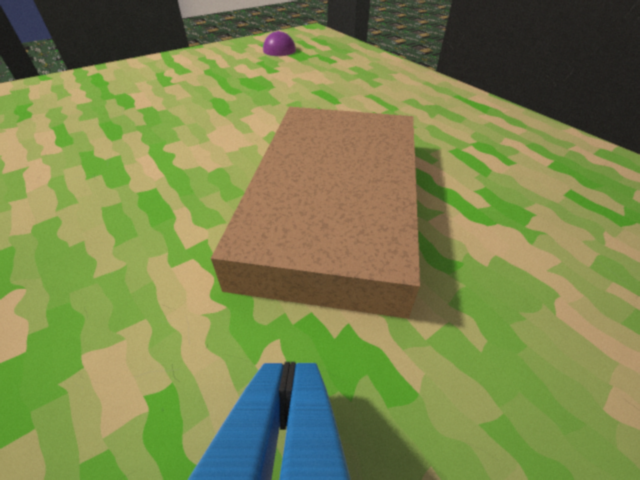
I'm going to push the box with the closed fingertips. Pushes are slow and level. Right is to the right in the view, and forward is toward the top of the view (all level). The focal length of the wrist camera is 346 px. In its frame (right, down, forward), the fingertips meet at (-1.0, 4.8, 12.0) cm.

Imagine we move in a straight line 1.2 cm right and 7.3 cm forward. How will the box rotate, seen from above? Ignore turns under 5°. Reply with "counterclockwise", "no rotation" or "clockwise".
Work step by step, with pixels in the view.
The push goes from (290, 378) to (323, 231).
In the view, it goes mostly up.
The center of mass is at (335, 188).
The push's line passes through the center of mass.
Pushing up, through the center of mass, slides it with almost no turn.
Answer: no rotation
